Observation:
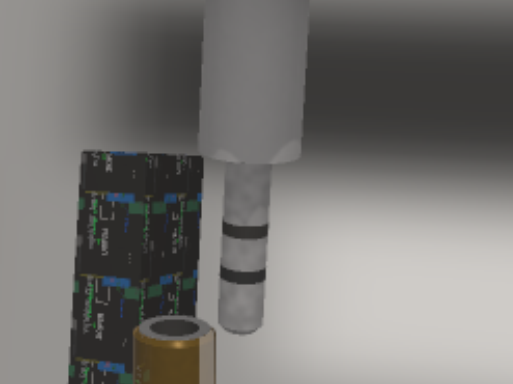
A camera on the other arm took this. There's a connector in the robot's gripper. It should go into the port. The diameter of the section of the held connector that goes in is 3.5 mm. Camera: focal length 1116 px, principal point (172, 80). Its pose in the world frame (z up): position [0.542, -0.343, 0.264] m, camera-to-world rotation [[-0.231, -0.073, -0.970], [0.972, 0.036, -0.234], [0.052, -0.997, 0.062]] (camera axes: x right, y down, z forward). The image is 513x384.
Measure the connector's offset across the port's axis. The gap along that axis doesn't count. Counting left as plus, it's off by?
-5.1 mm

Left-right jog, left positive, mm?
5.1 mm

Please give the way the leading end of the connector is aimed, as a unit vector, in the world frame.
[-0.22, -0.04, -0.98]

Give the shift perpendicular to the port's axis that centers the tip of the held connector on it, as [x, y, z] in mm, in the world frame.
[-0.7, -5.3, 0.1]

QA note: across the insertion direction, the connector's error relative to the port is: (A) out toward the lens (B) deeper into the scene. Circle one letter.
A

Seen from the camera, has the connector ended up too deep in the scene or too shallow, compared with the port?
Too shallow

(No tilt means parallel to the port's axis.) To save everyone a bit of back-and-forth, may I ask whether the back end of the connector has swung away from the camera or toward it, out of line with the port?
Toward

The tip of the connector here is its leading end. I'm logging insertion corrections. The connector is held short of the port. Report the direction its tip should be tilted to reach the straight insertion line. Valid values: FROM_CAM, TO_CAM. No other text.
TO_CAM

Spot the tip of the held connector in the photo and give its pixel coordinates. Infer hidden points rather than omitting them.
(239, 328)

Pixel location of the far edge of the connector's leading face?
(239, 322)

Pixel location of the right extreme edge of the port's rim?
(199, 328)

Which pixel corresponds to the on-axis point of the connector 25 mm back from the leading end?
(256, 6)

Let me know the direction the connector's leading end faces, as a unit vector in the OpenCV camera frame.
[-0.04, 0.99, 0.16]

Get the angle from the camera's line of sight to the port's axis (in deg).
70°

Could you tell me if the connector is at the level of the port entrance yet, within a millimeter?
Yes

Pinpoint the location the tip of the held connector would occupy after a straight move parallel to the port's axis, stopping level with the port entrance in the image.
(239, 336)

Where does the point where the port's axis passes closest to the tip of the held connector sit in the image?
(174, 319)

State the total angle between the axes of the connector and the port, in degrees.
3°
